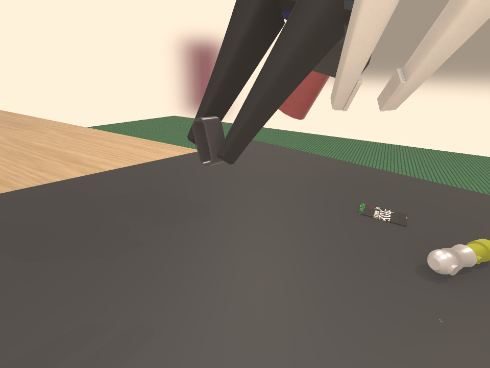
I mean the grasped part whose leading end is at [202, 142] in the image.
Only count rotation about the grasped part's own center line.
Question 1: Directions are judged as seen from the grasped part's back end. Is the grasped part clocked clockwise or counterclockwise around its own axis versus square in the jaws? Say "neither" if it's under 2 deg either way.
clockwise
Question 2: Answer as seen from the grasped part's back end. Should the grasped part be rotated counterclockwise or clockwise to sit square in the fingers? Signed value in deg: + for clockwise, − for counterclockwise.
-31
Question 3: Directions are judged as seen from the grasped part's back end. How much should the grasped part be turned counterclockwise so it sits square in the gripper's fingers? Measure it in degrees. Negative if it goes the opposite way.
31
